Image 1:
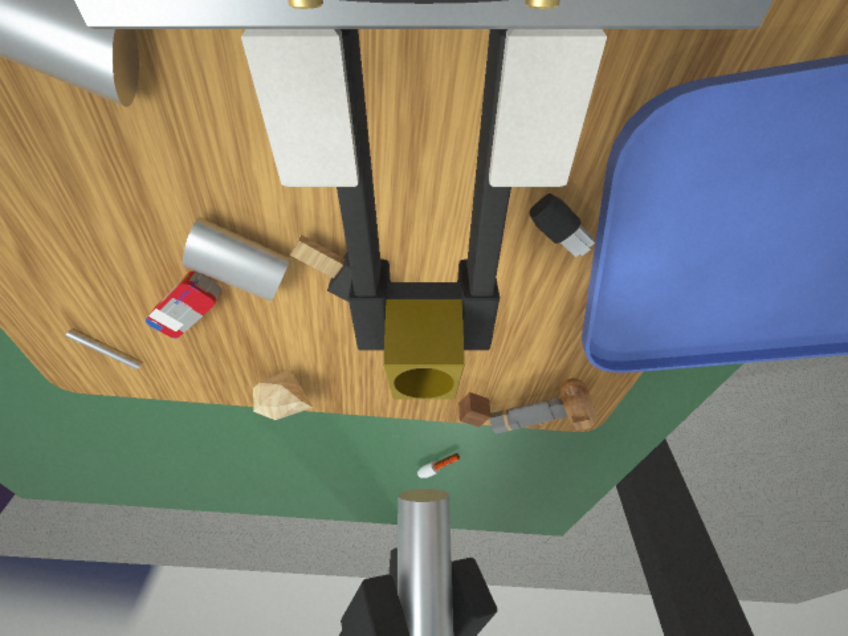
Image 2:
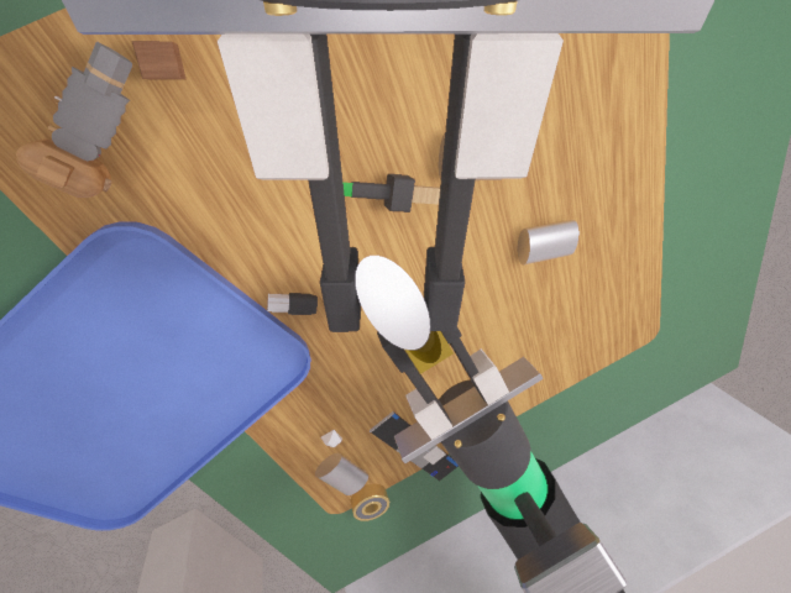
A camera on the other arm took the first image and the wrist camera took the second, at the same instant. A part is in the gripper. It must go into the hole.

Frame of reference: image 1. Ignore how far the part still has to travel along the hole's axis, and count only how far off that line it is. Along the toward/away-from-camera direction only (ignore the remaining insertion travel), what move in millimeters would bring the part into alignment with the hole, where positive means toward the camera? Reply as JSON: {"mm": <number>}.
{"mm": 34.3}
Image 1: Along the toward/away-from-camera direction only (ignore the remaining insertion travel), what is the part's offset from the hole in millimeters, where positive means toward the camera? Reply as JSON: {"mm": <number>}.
{"mm": -34.3}
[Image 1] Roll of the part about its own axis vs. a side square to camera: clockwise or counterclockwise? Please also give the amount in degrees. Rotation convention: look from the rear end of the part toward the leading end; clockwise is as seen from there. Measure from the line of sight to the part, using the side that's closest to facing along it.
counterclockwise, 0.4 degrees
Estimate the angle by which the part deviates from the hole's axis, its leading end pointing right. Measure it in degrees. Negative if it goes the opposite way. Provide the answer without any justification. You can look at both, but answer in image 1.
-0.7
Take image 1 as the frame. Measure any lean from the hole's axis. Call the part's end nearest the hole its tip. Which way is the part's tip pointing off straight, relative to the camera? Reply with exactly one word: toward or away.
toward
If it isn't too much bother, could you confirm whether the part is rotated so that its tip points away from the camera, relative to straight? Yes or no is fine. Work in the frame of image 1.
No
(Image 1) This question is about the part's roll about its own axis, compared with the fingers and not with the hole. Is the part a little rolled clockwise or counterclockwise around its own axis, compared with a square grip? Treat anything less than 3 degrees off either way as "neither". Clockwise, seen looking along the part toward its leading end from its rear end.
counterclockwise
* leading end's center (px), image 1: (423, 494)
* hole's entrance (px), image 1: (424, 385)
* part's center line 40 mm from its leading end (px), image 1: (425, 627)
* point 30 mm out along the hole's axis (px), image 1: (424, 490)
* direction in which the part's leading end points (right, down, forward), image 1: [-0.01, -0.96, 0.28]
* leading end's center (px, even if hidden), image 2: (392, 294)
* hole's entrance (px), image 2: (420, 337)
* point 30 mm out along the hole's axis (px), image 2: (431, 356)
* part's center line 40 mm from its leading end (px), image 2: (392, 301)
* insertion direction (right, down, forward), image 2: [-0.10, -0.19, 0.98]
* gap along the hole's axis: 0.0301 m
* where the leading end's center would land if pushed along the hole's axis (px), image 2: (387, 284)
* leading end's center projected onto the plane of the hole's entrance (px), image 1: (423, 409)
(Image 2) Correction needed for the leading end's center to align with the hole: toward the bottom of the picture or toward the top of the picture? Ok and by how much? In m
down, 0.0293 m
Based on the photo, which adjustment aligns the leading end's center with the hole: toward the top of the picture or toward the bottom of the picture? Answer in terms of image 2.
down
